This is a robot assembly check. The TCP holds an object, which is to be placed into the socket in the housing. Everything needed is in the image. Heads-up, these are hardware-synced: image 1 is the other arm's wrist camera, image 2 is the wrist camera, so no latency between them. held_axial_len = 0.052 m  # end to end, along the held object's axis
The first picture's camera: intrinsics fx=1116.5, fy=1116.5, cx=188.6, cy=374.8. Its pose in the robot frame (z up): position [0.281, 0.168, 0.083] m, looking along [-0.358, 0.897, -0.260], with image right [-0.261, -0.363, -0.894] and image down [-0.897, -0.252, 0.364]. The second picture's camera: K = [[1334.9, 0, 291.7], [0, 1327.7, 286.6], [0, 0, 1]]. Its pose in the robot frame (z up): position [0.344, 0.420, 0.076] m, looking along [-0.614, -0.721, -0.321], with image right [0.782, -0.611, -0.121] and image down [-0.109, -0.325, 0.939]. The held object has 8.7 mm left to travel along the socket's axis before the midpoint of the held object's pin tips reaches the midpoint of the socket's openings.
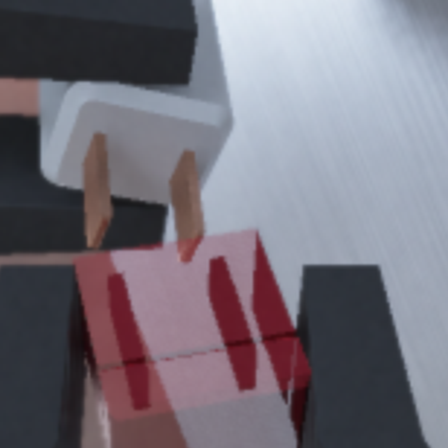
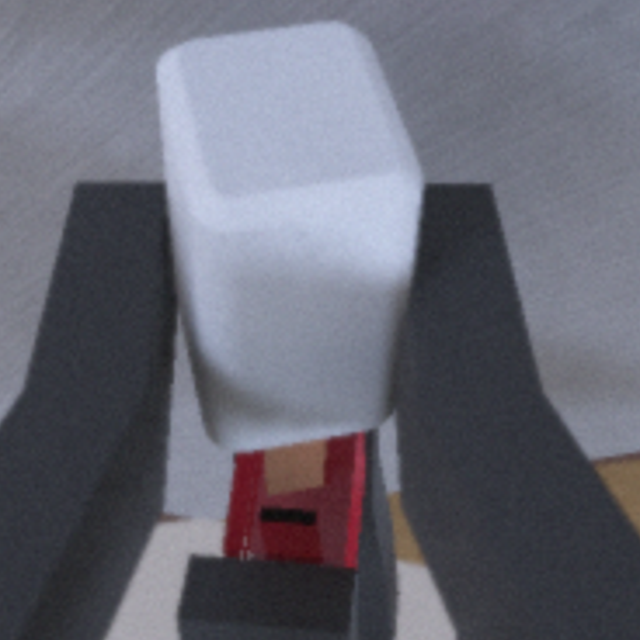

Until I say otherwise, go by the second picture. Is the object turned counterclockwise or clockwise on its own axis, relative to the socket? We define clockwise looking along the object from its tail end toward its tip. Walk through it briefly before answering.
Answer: Across its tip, its midline runs from (255, 445) to (308, 435)
Matched to the socket, that would run from (255, 437) to (309, 443)
So it's rolled about 19° counterclockwise
Answer: counterclockwise
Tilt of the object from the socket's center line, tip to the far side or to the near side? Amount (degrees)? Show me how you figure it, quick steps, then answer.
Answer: If it were straight, the object would be seen about 27° from end-on
It's seen about 33° from end-on
Its tail end leans 33 - 27 = 6° to the far side, so its tip points to the near side
Answer: near side, 6°
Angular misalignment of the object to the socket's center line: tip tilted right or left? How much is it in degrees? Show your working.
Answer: Tip at (282, 440)
50 mm back along its center line: (284, 124)
If it were straight, that would be at (241, 175)
The difference has a component of 51.2 px right
At about 11.7 px/mm, that's 51.2 / 11.7 = 4.4 mm
Its tail end leans asin(4.4 / 50) = 5° that way, so its tip points left
Answer: left, 5°
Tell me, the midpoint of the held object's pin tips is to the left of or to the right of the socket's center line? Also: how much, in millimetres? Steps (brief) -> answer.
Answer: Tip at (282, 440), socket at (294, 467)
Gap along the axis ≈ 8.7 mm
Pushed straight in, it lands at (287, 472)
Its miss has a component of 7.6 px left
Scale that way ≈ 8.26 px/mm
Offset = 7.6 / 8.26 = 0.9 mm
Answer: left, 0.9 mm
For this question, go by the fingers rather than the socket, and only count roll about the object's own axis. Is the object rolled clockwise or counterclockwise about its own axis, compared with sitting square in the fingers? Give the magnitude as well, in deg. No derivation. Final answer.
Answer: counterclockwise, 12°
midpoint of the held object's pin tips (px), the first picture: (146, 241)
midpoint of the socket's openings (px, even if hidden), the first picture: (166, 284)
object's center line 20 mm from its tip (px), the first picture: (135, 135)
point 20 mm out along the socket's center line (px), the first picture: (135, 179)
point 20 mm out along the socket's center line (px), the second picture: (282, 388)
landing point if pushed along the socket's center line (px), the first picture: (160, 289)
